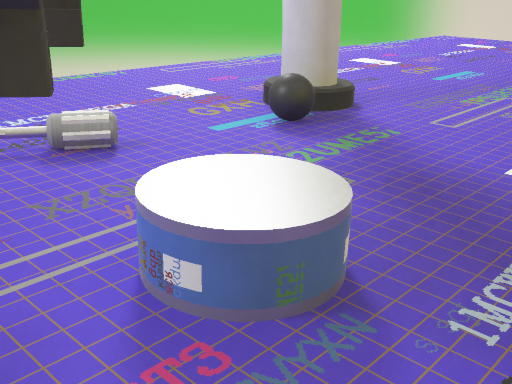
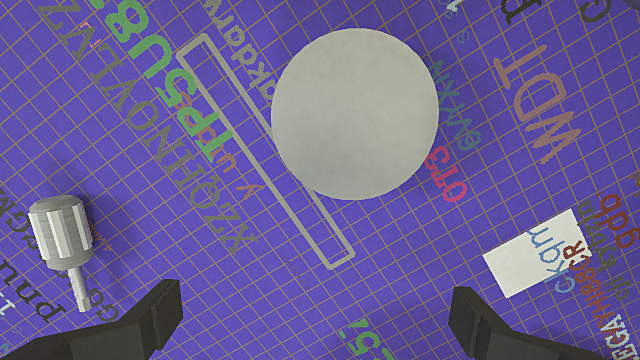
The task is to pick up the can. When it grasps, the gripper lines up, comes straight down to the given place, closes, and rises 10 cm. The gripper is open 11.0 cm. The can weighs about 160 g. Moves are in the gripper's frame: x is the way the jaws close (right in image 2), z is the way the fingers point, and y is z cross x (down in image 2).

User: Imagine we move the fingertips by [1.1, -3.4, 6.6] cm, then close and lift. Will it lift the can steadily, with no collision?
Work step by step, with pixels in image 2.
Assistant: Open fingertips: [247, 180] and [426, 184]
Their height above the table: 1.5 cm
Way in: clear.
The fingers overlap it by 2.0 cm from their tips.
They only catch its edge, so the first finger pushes it aside.
Answer: No.

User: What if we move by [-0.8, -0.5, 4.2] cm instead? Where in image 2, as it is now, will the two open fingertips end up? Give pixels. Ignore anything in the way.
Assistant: [204, 239] and [402, 244]
